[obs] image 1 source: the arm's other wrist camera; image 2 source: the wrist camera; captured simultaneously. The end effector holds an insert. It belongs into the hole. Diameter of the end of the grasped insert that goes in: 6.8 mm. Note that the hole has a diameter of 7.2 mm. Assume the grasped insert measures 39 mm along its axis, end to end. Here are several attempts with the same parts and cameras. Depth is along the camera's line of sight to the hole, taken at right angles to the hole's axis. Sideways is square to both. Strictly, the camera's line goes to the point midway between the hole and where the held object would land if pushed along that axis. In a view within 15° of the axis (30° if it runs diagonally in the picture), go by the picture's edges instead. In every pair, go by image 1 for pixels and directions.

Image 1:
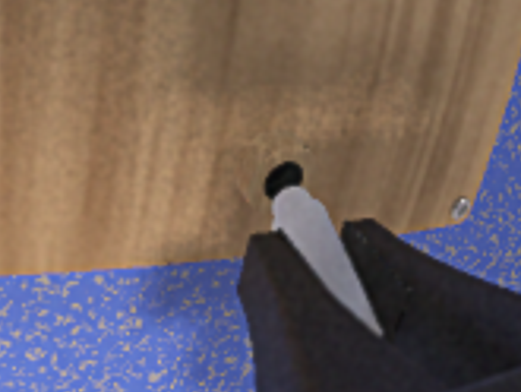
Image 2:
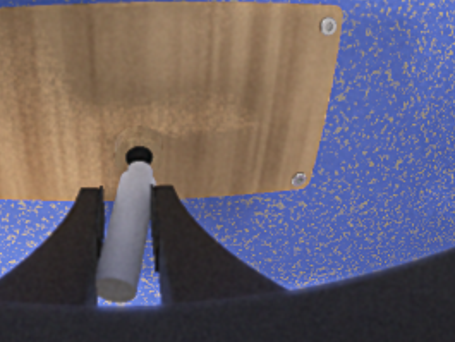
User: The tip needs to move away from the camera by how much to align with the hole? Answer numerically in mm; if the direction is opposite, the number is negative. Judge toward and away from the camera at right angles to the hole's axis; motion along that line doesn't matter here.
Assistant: -1.4

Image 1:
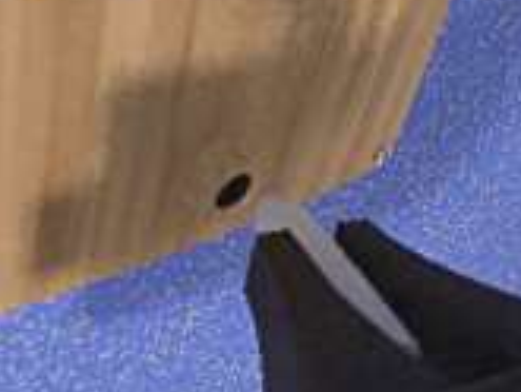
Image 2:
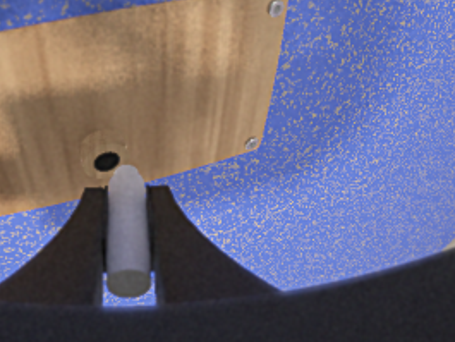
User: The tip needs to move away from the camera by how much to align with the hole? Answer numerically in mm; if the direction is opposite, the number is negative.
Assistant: -3.1
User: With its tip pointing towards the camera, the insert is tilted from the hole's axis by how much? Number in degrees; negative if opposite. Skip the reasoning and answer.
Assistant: -22
